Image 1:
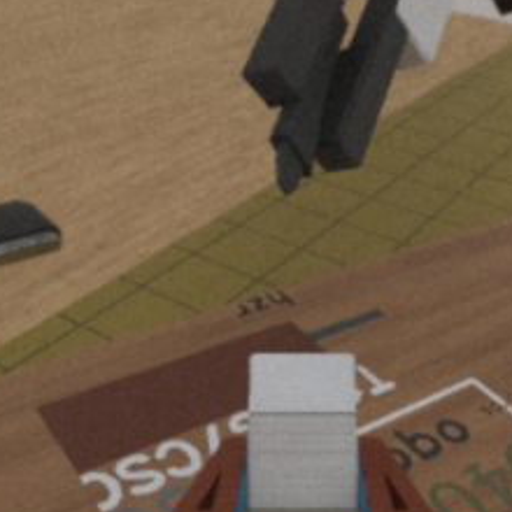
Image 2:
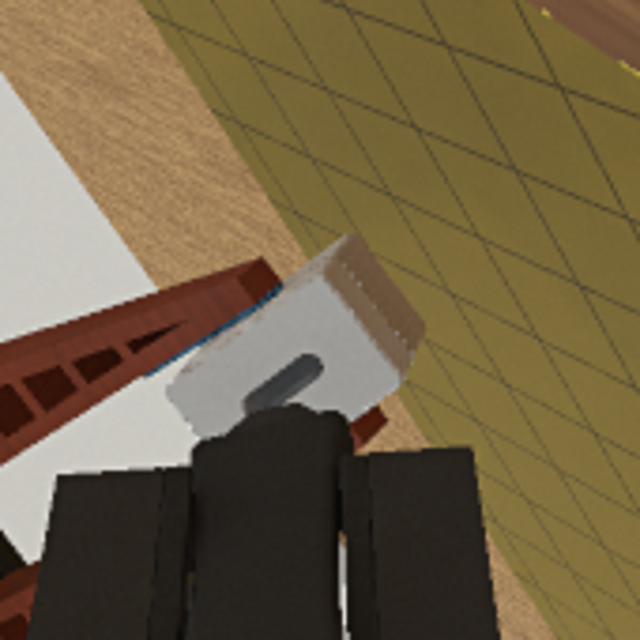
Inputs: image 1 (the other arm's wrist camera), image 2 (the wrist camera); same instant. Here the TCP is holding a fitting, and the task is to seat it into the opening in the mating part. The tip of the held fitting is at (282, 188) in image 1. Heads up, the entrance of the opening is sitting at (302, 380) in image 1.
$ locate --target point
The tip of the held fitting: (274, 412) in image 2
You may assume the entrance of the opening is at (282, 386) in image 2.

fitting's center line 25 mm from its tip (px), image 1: (305, 101)
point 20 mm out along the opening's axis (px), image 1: (302, 274)
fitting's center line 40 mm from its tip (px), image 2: (264, 635)
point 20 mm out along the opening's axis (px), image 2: (246, 440)
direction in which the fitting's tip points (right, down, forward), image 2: [-0.10, -0.22, 0.97]
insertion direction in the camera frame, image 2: [0.07, -0.11, 0.99]
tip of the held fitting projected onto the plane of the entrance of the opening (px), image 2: (355, 288)
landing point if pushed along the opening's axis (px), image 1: (280, 408)
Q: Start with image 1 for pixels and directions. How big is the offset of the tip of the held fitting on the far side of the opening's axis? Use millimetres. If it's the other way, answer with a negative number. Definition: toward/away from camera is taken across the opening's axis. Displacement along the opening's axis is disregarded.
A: 13.7
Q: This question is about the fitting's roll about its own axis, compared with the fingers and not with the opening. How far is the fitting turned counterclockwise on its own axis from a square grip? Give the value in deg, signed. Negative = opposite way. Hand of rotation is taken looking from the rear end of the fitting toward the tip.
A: 10.1
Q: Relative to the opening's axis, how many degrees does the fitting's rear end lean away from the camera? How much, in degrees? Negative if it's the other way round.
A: 3.7
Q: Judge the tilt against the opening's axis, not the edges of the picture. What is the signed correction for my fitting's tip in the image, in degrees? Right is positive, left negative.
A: 11.1°
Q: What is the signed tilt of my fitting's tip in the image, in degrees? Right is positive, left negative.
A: -11.1°
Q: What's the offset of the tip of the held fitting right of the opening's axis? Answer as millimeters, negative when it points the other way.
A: -3.9
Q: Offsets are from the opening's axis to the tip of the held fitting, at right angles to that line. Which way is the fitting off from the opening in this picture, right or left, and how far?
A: Left, 3.9 mm
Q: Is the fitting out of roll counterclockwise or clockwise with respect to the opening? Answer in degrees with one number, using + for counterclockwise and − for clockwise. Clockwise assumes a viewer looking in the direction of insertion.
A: -25.3
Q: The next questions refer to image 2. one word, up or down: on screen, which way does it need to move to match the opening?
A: down
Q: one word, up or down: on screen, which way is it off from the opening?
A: up
